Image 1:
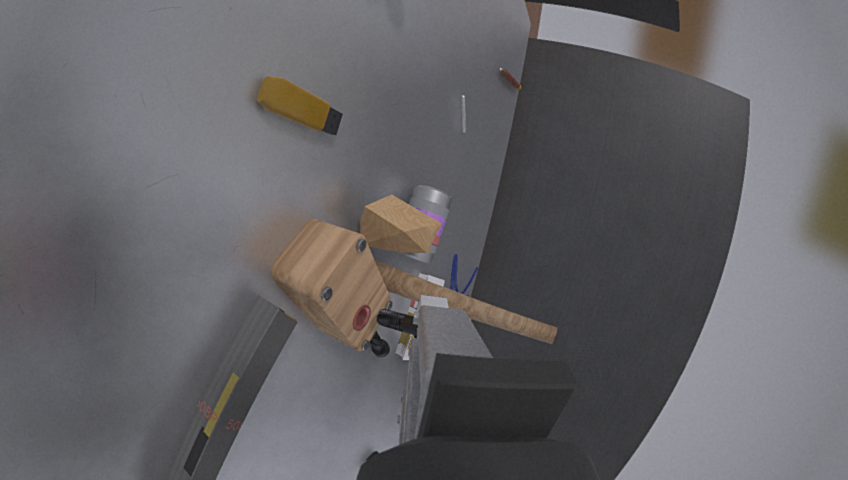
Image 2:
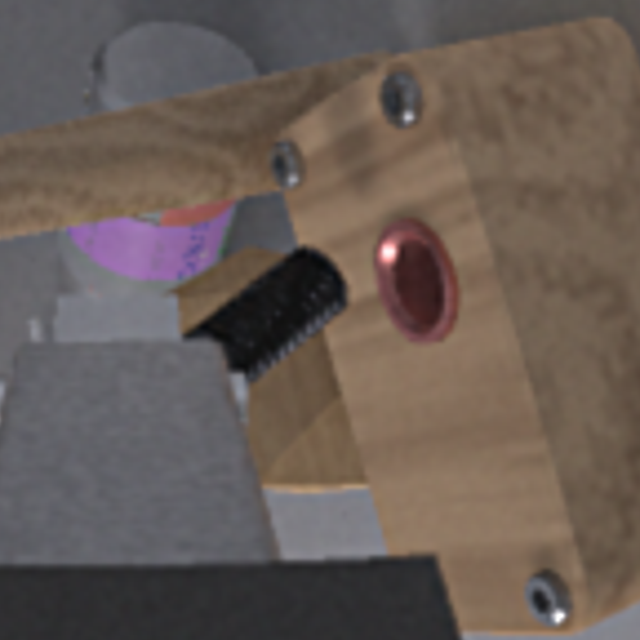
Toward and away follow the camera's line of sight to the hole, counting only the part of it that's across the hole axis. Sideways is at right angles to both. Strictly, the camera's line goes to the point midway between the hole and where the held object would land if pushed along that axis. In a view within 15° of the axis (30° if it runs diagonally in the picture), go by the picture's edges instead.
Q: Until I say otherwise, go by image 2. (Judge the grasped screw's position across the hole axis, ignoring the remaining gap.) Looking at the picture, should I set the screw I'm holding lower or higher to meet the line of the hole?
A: lower
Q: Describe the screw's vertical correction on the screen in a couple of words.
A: Move it down
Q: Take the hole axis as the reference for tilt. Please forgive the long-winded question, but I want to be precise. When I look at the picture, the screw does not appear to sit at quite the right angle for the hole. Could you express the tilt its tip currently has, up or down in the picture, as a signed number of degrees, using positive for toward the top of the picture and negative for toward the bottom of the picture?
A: +20°
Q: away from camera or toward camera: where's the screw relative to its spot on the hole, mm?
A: away from camera, 7 mm
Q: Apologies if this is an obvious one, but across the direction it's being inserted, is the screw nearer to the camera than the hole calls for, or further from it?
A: further
